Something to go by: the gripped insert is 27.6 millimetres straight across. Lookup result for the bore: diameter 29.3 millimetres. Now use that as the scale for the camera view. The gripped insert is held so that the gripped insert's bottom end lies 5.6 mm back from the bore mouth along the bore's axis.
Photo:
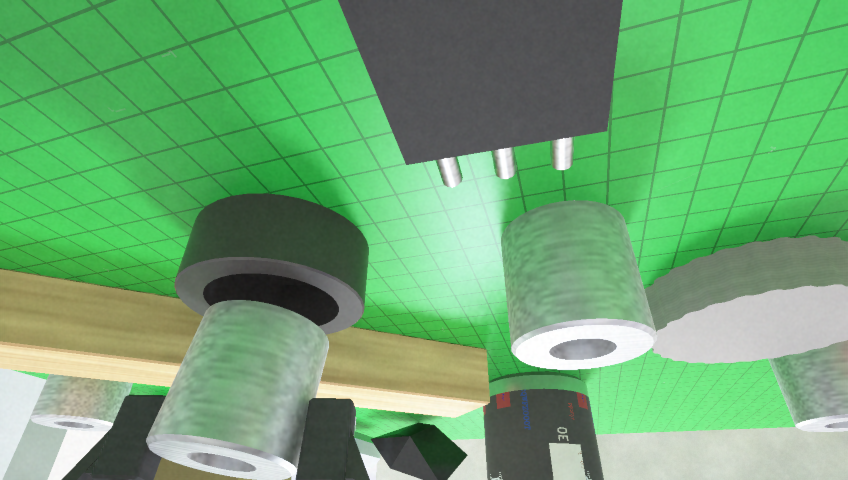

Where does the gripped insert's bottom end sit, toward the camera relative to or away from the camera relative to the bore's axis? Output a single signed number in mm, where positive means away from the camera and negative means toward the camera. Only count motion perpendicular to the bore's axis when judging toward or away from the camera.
3.0
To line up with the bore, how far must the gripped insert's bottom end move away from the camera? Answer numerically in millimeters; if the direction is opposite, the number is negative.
-3.0
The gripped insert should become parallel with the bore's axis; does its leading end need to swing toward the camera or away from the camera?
Toward
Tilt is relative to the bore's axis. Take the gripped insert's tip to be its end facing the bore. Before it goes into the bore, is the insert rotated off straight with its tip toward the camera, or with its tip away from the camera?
It's rotated with its tip away from the camera.
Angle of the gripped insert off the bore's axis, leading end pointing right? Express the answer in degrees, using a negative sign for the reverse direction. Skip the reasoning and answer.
8
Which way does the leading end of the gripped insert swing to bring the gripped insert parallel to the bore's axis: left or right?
Left
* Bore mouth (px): (273, 304)
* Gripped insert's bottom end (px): (267, 333)
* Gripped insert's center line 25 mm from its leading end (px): (225, 452)
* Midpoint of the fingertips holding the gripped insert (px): (243, 402)
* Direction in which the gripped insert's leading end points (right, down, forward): [0.12, -0.77, 0.62]
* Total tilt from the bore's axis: 9°
